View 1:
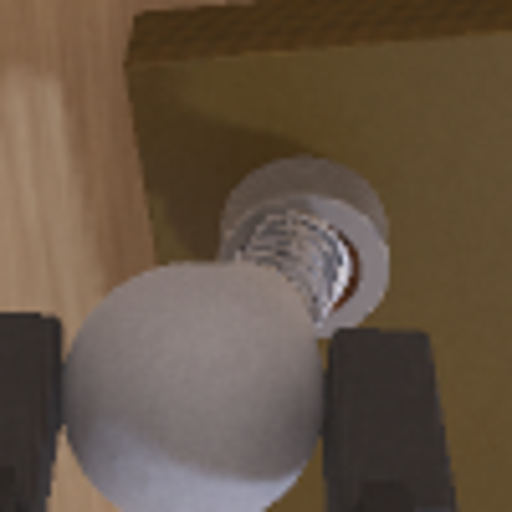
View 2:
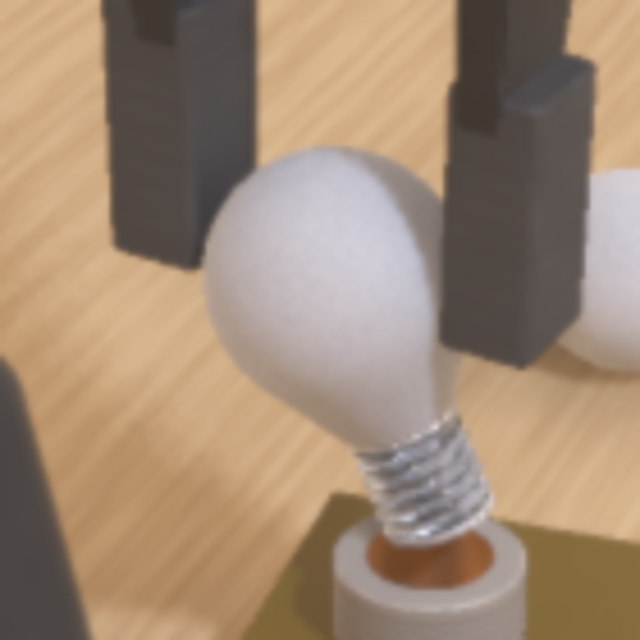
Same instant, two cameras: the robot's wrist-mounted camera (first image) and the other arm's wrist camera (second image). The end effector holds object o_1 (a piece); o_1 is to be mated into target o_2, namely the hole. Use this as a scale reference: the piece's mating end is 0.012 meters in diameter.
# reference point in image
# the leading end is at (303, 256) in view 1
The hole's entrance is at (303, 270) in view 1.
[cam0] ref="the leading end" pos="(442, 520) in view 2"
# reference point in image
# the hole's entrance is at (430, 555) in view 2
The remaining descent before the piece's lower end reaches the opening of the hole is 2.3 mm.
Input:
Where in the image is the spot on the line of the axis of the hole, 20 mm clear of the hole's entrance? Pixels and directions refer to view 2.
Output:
(430, 383)

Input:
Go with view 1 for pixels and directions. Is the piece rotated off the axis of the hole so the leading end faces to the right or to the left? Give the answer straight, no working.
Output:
Right

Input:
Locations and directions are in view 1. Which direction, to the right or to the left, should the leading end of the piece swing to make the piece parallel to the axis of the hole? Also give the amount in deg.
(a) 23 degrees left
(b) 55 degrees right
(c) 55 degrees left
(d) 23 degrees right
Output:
a

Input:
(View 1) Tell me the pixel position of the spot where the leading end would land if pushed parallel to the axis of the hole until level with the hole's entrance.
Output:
(303, 245)

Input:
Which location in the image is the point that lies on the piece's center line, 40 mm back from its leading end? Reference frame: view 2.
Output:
(286, 161)

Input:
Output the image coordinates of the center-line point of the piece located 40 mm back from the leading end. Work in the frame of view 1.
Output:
(131, 473)

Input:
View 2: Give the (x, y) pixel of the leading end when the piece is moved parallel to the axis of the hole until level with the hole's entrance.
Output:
(442, 538)

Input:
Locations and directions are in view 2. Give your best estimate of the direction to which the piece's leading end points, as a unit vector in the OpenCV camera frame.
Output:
[0.29, 0.81, 0.51]

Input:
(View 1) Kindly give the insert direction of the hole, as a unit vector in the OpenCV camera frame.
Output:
[-0.01, -0.50, 0.87]

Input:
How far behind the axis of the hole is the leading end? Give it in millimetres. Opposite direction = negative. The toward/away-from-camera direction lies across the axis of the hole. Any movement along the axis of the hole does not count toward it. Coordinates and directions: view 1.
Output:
-3.4

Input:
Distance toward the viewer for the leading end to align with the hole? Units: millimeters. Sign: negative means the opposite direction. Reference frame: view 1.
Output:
-3.4

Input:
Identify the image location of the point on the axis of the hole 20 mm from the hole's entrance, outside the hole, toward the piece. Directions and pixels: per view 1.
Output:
(302, 374)

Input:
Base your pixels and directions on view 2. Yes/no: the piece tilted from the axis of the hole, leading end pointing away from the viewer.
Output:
No

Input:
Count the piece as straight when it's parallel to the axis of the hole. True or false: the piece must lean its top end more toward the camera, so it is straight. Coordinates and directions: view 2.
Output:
True
